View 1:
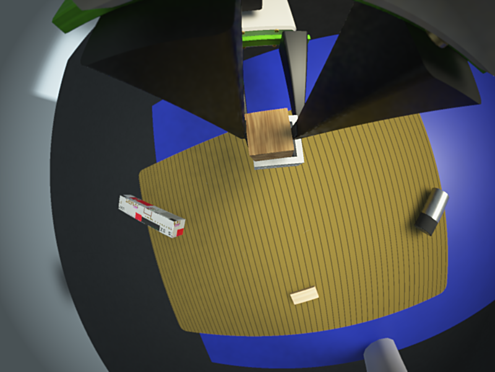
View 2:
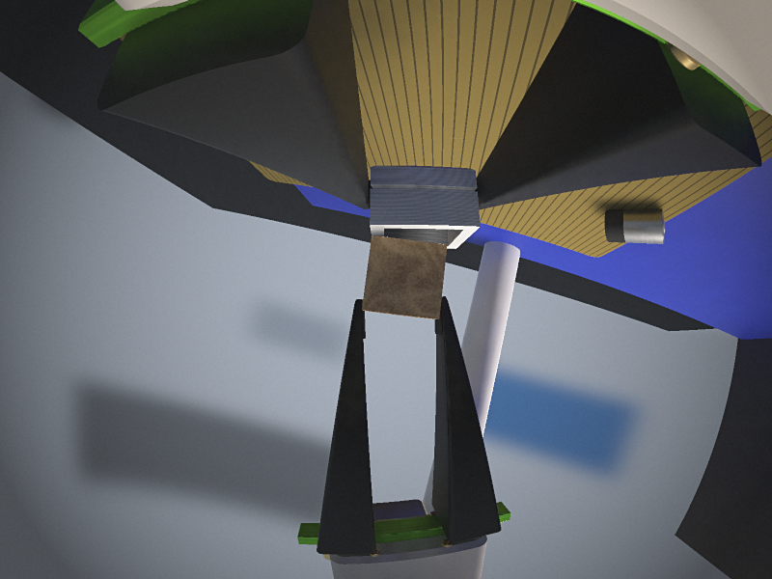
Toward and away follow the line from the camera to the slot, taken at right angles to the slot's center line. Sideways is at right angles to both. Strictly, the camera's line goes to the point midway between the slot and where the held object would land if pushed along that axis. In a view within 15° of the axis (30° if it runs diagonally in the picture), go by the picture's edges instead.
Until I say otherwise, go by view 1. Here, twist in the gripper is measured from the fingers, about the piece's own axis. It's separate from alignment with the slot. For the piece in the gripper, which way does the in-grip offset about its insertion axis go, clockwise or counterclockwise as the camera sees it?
counterclockwise
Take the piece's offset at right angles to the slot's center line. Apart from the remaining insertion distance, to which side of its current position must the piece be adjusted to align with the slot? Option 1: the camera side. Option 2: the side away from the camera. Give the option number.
2
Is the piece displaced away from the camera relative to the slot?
No
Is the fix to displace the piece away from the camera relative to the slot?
Yes
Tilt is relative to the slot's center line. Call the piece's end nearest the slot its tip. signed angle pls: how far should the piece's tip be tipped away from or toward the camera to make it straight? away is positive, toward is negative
-2.8°
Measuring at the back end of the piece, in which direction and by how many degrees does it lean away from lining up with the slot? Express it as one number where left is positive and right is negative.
+6.6°
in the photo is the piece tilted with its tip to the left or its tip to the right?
right
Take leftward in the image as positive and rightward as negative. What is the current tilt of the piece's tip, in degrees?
-6.6°
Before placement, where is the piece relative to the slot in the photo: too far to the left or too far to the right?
It's too far to the left.
